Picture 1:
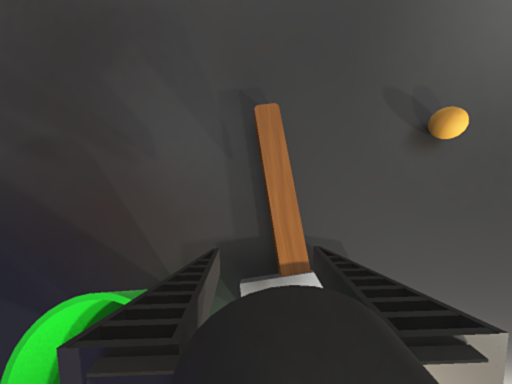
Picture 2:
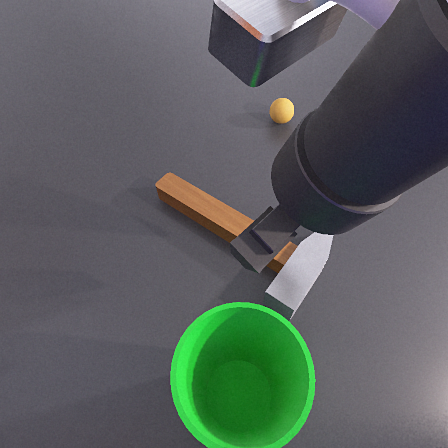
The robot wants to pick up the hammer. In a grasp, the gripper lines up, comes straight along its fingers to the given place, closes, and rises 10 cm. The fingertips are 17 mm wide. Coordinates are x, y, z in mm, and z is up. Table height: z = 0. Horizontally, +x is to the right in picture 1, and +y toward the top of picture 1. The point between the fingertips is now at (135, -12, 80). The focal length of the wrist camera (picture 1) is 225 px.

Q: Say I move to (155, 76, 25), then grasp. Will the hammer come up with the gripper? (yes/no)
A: no
